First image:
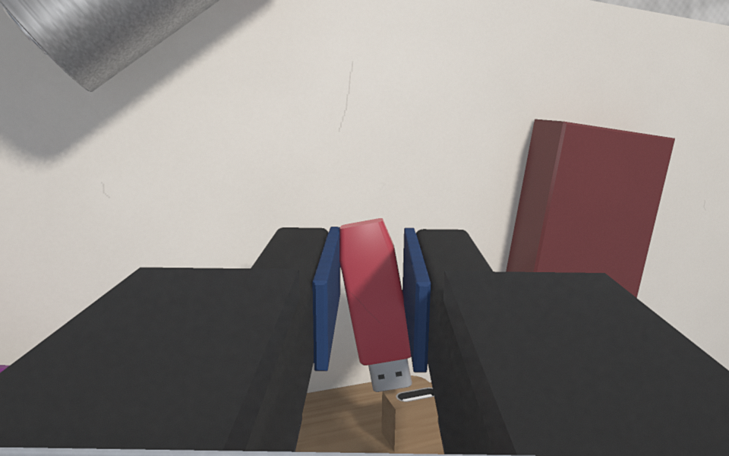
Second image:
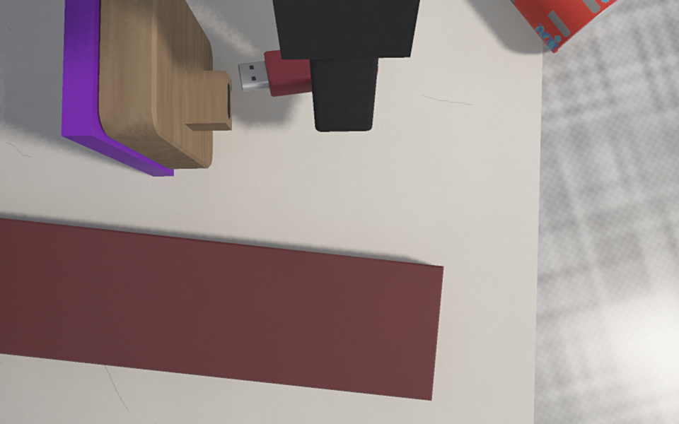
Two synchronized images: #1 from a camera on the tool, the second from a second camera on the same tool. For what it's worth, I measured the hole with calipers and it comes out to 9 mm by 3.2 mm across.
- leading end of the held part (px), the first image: (392, 387)
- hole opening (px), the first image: (417, 394)
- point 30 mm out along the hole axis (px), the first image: (422, 260)
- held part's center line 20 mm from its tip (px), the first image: (375, 296)
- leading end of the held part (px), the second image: (240, 77)
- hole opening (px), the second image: (228, 101)
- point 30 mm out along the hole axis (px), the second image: (346, 99)
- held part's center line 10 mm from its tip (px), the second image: (279, 73)
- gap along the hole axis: 2.9 mm
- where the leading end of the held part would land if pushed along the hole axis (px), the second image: (228, 78)
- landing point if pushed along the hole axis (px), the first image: (392, 400)
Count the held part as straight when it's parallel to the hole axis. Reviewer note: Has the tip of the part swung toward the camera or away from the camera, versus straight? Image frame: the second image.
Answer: The tip has swung 10.1° toward the camera.
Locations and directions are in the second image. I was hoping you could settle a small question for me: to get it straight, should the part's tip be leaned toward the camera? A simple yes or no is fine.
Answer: No
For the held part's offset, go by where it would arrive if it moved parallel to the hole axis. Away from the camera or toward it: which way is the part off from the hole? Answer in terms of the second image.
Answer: away
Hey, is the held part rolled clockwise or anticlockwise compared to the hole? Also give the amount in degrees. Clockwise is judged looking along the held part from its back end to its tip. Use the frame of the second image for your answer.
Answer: 20.3 degrees clockwise
